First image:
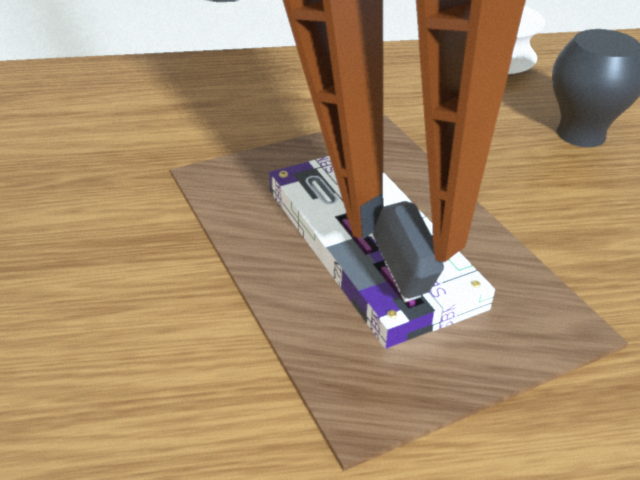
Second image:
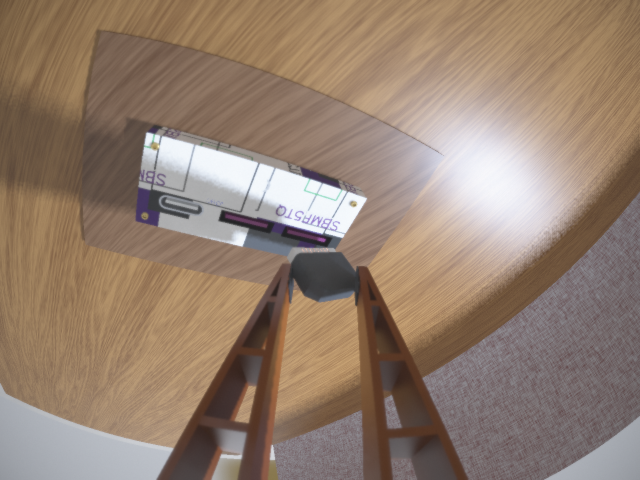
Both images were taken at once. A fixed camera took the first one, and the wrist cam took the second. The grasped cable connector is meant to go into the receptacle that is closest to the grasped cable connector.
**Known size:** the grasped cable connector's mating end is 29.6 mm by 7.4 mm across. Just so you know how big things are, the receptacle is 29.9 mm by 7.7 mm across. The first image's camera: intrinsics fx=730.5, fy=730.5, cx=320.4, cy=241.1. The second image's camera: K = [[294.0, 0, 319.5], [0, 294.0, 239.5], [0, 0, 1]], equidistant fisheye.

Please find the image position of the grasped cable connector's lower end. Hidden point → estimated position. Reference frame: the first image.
[397, 268]
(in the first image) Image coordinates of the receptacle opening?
[397, 282]
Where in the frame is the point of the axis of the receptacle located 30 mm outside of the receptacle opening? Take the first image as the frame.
[404, 227]
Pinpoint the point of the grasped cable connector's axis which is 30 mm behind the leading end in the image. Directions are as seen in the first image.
[417, 230]
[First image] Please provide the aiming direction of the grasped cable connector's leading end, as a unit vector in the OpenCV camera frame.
[-0.16, 0.51, 0.85]
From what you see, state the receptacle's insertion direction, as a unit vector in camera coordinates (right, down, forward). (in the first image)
[-0.02, 0.76, 0.65]
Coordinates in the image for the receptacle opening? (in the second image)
[307, 237]
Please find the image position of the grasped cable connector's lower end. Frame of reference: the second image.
[310, 252]
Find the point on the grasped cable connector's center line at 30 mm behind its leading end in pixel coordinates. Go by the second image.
[338, 294]
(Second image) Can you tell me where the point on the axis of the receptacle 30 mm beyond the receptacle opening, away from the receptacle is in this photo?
[316, 274]
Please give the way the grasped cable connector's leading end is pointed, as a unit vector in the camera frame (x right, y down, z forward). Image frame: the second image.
[-0.48, -0.68, 0.55]
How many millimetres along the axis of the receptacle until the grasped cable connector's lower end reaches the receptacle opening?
10.3 mm
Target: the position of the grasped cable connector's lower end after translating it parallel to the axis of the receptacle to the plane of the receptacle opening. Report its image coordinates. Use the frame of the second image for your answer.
[307, 240]
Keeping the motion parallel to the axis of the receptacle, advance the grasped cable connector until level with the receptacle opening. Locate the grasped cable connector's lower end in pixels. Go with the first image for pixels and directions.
[395, 286]
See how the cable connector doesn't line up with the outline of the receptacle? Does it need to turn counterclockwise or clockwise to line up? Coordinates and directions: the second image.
counterclockwise
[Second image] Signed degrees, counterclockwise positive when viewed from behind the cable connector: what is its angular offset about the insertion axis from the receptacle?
-3
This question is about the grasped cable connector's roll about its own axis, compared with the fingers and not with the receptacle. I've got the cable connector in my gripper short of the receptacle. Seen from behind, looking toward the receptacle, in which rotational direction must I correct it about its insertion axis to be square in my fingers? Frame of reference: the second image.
Counter-clockwise
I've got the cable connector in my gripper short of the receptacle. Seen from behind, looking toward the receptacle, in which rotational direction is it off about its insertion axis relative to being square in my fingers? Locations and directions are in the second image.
Clockwise
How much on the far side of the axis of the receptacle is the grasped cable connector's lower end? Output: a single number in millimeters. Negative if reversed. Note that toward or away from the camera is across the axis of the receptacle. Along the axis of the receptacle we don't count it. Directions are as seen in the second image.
2.6
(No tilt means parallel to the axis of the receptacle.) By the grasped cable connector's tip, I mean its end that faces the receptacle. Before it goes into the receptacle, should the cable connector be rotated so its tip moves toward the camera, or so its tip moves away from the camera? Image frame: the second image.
It should be rotated so its tip moves away from the camera.
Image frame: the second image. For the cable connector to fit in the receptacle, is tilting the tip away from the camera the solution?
Yes
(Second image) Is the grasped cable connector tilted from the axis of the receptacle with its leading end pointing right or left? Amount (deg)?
left, 16 degrees
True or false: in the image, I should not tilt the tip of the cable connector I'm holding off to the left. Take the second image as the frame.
True
